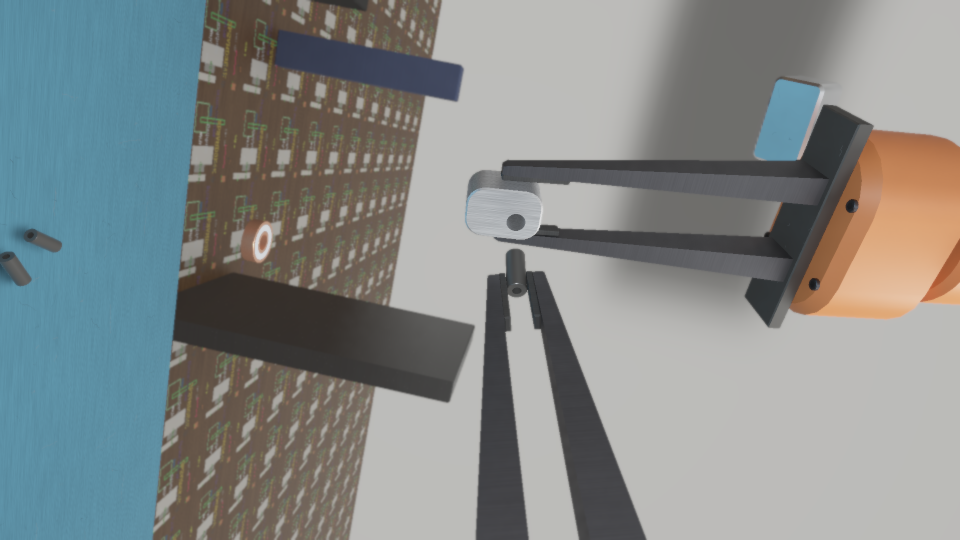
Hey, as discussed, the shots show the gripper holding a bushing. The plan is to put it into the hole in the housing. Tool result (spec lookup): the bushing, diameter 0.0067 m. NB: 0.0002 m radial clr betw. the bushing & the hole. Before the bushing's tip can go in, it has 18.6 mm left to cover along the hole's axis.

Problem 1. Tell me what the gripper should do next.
Swing the bushing's tail end 12 degrees towards the camera, pivoting on its tip. Move the bushing 1 mm right and 3 mm towards the camera. Then guide it straight in.
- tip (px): [515, 255]
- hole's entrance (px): [515, 222]
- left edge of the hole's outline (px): [506, 223]
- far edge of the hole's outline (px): [516, 230]
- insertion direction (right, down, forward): [0.02, -0.52, 0.85]
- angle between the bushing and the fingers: 13 degrees
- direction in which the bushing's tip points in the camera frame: [0.01, -0.70, 0.72]
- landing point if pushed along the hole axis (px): [513, 230]
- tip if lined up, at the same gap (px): [517, 247]
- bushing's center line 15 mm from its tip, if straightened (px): [516, 279]
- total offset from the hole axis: 3 mm
